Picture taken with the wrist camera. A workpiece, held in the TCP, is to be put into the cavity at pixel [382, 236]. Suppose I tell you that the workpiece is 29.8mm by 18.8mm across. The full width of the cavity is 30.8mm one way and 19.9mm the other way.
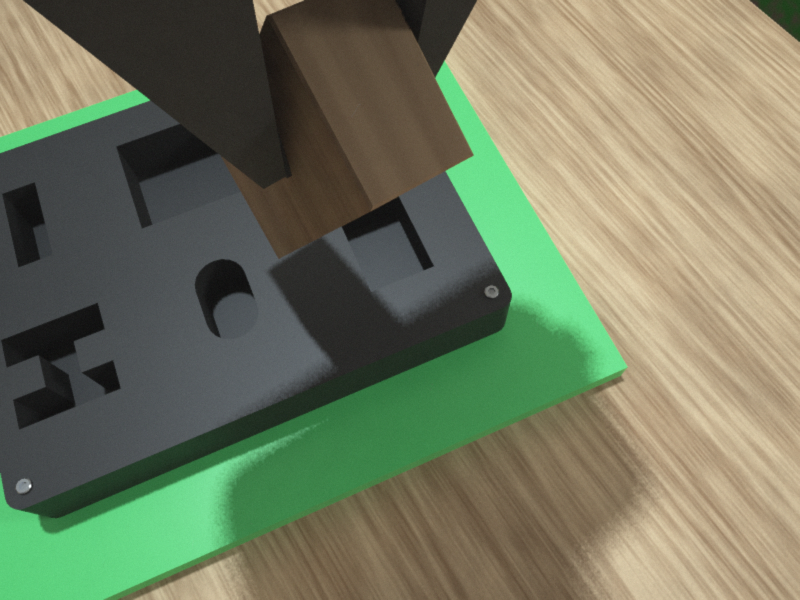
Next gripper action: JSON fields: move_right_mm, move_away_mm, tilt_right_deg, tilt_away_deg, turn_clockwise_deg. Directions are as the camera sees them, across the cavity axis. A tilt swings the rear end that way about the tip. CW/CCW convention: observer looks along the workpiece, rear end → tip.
{"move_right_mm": 23.0, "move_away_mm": 2.0, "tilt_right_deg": -17, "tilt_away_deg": 27, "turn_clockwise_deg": 10}

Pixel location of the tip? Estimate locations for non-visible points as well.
(281,187)

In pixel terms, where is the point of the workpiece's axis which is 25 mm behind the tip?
(303,164)

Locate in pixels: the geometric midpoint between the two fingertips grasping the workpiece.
(336,133)

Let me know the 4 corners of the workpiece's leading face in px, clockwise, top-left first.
(218,149), (284,118), (340,223), (279,256)

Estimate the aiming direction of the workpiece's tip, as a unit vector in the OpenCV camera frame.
[-0.35, 0.03, 0.94]

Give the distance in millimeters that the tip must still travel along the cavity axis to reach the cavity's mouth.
38.6 mm

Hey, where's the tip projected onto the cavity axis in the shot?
(371,159)

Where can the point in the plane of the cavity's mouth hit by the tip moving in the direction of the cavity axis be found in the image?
(307,260)

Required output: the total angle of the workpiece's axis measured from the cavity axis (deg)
31 deg
